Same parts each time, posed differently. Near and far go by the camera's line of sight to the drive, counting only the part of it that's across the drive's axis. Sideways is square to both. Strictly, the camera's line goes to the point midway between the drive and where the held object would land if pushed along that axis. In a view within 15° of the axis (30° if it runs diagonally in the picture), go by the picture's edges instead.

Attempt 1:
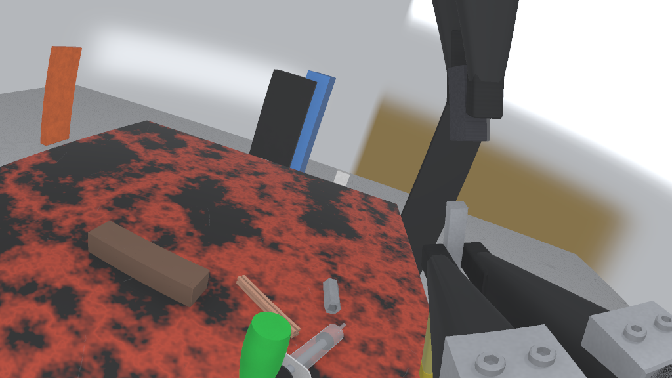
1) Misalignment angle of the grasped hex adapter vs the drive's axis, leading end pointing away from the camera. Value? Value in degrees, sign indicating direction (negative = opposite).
-12
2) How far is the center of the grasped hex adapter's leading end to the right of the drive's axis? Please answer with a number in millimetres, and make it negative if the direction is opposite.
2.8
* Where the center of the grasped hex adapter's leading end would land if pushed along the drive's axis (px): (465, 205)

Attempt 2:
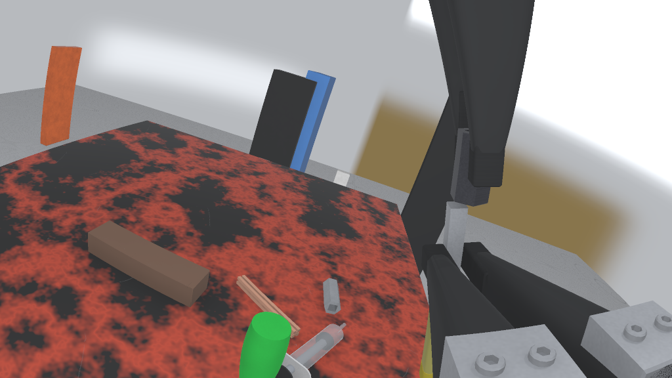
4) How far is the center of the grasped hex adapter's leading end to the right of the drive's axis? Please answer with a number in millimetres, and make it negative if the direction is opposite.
3.8
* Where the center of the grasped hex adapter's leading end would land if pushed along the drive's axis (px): (468, 204)

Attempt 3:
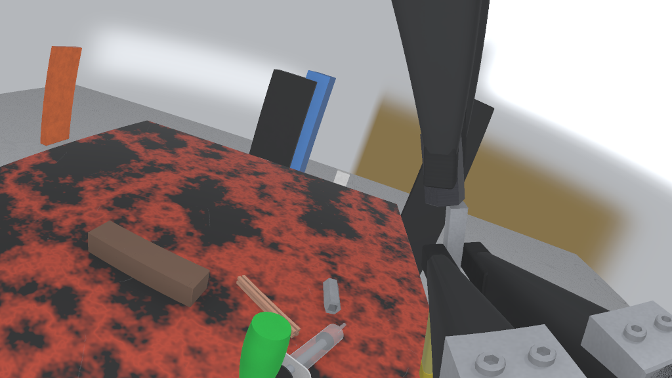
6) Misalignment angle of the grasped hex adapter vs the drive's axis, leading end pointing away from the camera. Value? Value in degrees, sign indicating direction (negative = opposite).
-7
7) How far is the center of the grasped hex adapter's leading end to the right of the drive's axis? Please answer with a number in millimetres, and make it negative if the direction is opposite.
-4.3
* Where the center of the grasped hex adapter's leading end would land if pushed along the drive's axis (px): (445, 205)

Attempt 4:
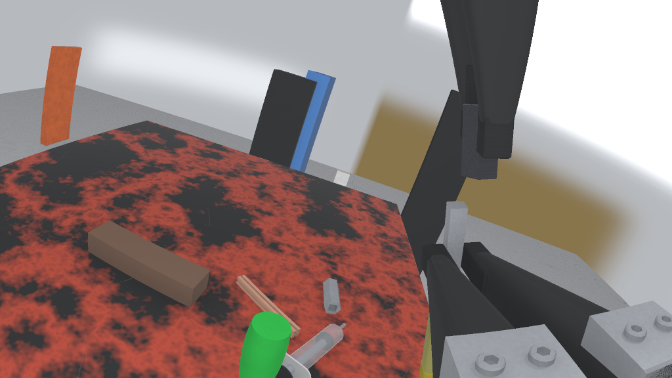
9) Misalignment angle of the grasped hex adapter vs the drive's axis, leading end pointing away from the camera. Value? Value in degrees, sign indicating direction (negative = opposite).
-5
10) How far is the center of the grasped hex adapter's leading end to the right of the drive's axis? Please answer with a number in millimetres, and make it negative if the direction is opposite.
6.8
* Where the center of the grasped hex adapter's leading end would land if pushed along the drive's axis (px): (476, 204)

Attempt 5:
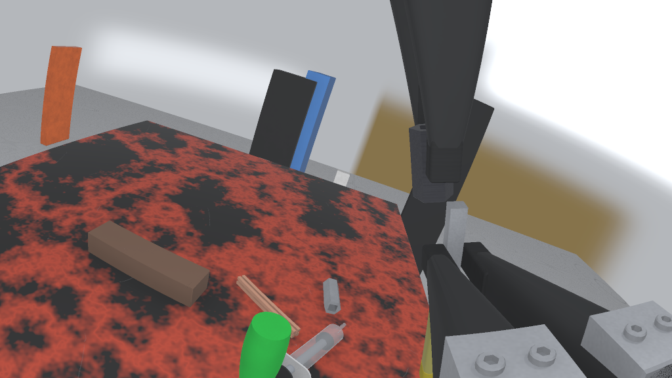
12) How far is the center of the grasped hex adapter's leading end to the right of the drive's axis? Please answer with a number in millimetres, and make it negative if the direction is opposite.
-8.6
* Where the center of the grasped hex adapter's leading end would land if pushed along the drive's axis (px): (432, 205)

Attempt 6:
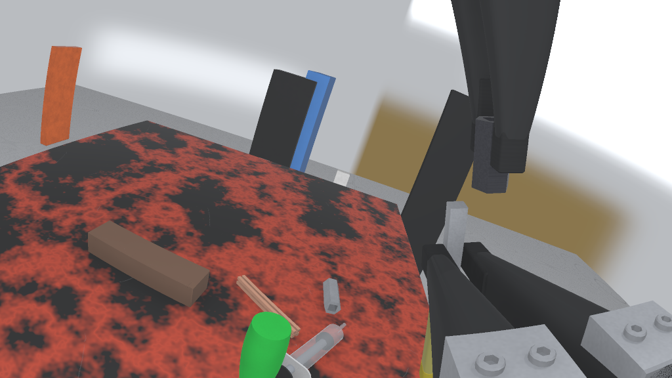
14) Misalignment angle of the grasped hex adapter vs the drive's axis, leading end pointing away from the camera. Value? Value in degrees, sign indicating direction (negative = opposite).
0
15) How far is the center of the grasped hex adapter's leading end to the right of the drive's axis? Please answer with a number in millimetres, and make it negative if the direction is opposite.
10.8
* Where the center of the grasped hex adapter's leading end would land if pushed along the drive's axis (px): (487, 203)

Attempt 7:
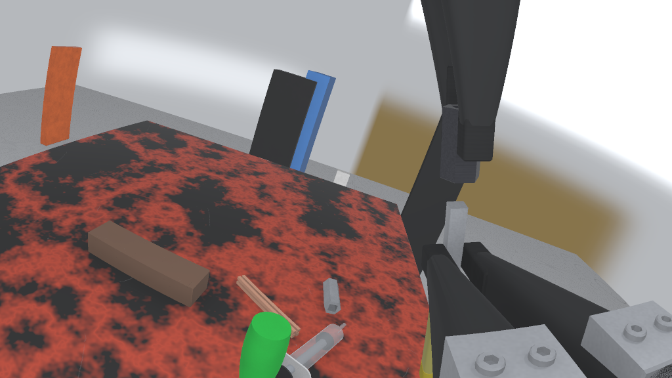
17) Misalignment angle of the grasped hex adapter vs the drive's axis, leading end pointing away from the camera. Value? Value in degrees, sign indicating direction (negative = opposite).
0
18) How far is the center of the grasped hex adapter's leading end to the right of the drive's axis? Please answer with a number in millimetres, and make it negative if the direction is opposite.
0.0
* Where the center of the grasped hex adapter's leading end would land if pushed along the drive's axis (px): (457, 204)

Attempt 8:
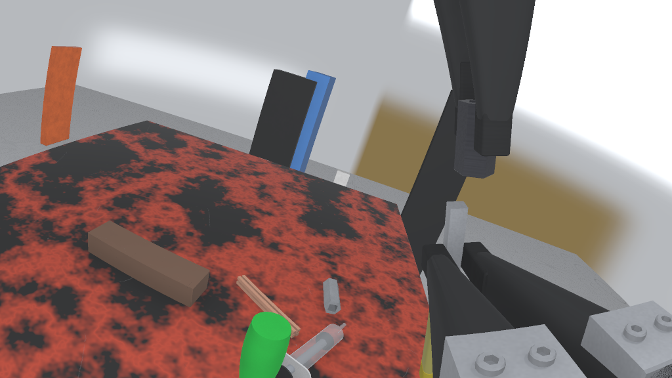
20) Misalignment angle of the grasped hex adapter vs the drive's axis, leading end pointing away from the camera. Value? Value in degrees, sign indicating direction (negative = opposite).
0
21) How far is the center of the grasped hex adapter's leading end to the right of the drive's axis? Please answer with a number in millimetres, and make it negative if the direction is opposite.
4.7
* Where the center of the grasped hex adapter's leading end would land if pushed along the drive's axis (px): (470, 204)
